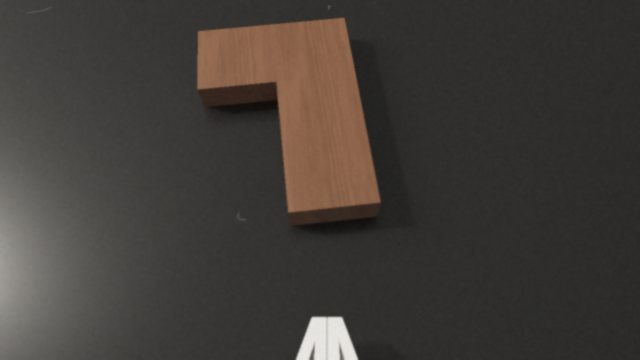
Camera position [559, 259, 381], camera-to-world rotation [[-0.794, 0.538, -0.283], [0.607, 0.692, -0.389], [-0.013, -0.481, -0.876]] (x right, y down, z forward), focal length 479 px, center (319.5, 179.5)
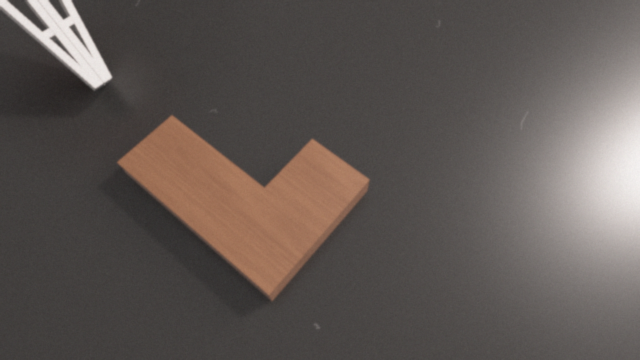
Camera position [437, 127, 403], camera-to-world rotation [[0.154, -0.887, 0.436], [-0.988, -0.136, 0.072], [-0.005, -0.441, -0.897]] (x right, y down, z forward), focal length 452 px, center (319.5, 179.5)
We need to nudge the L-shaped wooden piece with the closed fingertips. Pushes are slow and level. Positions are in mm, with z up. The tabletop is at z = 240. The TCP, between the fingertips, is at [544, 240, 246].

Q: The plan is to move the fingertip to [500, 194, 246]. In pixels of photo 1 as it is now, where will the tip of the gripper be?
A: [347, 146]

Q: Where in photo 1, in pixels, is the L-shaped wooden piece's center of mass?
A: [297, 99]

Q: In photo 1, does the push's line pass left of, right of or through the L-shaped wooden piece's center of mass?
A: Right of it

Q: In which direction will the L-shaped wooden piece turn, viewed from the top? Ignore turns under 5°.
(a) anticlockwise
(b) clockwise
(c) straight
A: a

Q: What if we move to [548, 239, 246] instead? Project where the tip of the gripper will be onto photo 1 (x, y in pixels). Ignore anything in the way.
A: [313, 347]

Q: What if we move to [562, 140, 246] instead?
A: [106, 134]

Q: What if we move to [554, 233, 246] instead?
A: [282, 345]

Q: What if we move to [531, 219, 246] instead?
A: [317, 255]

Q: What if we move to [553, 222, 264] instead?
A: [256, 292]
